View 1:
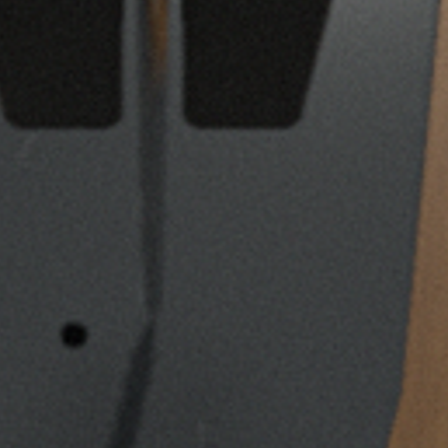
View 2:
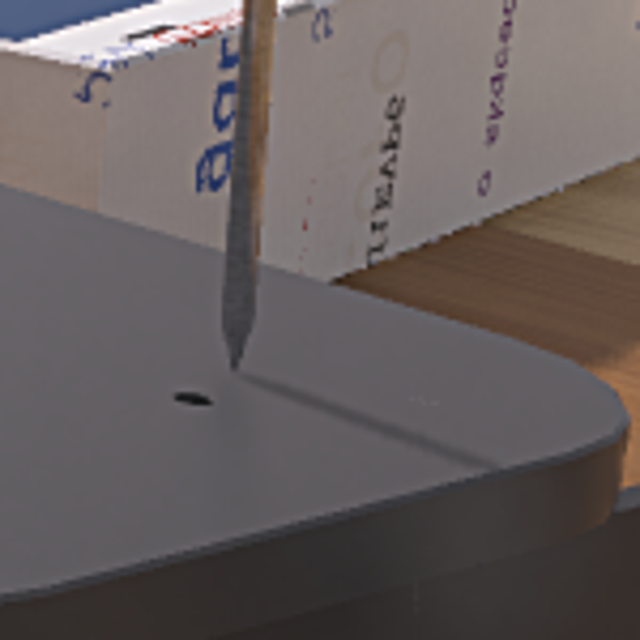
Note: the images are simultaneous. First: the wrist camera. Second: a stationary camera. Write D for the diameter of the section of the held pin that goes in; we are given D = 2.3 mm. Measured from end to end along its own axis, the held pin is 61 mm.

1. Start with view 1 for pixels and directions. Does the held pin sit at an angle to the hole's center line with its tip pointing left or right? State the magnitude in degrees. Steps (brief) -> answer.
Tip at (152, 316)
30 mm back along its center line: (152, 127)
If it were straight, that would be at (155, 146)
The difference has a component of 2.3 px left
At about 12.77 px/mm, that's 2.3 / 12.77 = 0.2 mm
Its top leans asin(0.2 / 30) = 0° that way
=> 0°

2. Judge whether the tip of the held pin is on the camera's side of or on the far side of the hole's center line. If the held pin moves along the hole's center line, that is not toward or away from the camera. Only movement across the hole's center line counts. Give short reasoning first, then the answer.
View 1: tip at (152, 316), hole at (73, 335)
View 2: tip at (234, 369), hole at (194, 398)
Let g be the gap along the axis, d the offset away from view 1's camera, and s the offset to the right in view 1
s ≈ 7.7 mm
In view 1 it looks 1.1 mm out along the axis: 0.42 g + 0.91 d - 0.05 s = 1.1
In view 2 it looks 2.2 mm out along the axis: 0.96 g + 0.14 d + 0.24 s = 2.2
Solving: g = 0.1 mm, d = 1.6 mm
=> Far side

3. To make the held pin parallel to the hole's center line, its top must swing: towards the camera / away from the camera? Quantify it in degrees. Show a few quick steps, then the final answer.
If it were straight, the held pin would be seen about 25° from end-on
It's seen about 28° from end-on
Its top leans 28 - 25 = 3° away from the camera, so its tip points towards the camera
=> Towards, 3°

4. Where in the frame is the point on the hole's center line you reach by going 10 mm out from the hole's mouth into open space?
(69, 287)

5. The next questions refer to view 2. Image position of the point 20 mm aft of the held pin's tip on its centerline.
(254, 76)

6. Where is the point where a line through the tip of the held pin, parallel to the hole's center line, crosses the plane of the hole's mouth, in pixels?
(233, 372)

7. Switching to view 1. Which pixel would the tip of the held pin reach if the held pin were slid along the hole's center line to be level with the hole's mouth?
(152, 317)
